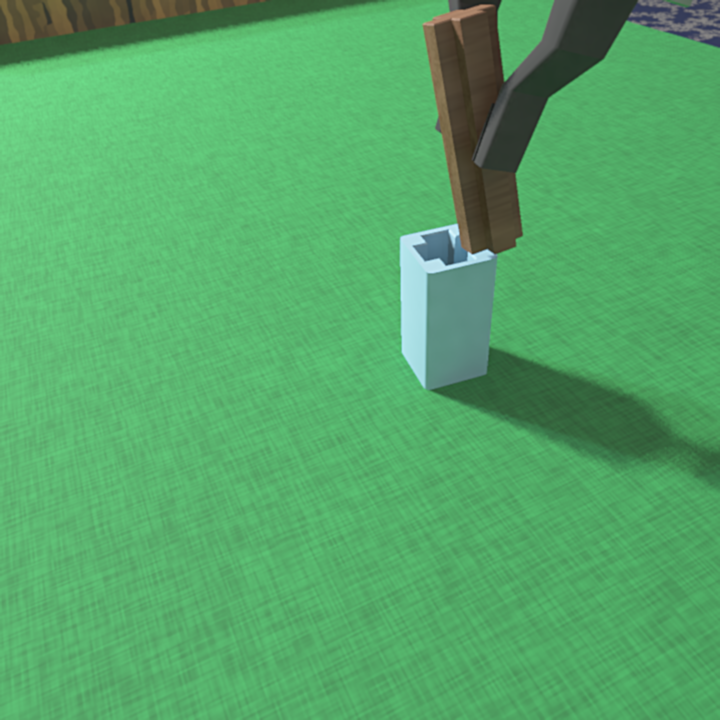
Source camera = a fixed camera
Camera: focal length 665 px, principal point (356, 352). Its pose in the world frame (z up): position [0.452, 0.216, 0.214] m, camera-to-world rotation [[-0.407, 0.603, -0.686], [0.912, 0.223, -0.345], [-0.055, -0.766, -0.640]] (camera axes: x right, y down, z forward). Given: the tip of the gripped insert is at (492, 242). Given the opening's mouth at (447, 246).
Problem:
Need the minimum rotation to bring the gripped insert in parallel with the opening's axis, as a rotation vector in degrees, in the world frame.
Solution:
[-13, 2, 0]

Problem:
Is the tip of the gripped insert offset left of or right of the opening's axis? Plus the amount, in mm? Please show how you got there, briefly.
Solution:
Tip at (492, 242), opening at (447, 246)
Gap along the axis ≈ 8.7 mm
Pushed straight in, it lands at (490, 261)
Its miss has a component of 43.7 px right
Scale that way ≈ 2.42 px/mm
Offset = 43.7 / 2.42 = 18.1 mm
Answer: right, 18.1 mm

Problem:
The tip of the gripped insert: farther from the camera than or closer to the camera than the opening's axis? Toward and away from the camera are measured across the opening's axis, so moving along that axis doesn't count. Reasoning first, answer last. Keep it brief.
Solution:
Tip at (492, 242), opening at (447, 246)
Gap along the axis ≈ 8.7 mm
Pushed straight in, it lands at (490, 261)
Its miss has a component of 12.6 px closer to the camera
Scale that way ≈ 1.26 px/mm
Offset = 12.6 / 1.26 = 10.0 mm
Answer: closer

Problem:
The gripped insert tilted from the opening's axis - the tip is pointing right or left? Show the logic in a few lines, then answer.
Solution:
Tip at (492, 242)
50 mm back along its center line: (473, 118)
If it were straight, that would be at (502, 119)
The difference has a component of 29.0 px left
At about 2.83 px/mm, that's 29.0 / 2.83 = 10.2 mm
Its back end leans asin(10.2 / 50) = 12° that way, so its tip points right
Answer: right

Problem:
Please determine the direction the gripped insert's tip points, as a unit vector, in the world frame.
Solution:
[0.04, 0.22, -0.97]

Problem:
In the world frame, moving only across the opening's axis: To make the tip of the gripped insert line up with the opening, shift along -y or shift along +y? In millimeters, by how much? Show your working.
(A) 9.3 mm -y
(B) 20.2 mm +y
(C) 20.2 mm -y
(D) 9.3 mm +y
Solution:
Move right ≈ -18.1 mm, along [-0.26, 0.97, 0.00]
Move farther from the camera ≈ 10.0 mm, along [-0.97, -0.26, 0.00]
y: -18.1 × 0.97 + 10.0 × -0.26 = -20.2 mm
Answer: C

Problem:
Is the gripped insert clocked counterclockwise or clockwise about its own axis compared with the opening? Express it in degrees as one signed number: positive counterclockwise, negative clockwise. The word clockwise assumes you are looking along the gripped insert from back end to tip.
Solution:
0

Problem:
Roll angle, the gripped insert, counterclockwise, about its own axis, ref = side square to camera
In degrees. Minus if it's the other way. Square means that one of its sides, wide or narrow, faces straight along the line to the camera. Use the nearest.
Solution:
24

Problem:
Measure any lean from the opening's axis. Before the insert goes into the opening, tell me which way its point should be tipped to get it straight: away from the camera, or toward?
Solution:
Away

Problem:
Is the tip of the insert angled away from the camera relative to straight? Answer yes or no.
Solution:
no
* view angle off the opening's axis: 59°
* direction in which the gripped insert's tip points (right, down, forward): [0.24, 0.82, 0.52]
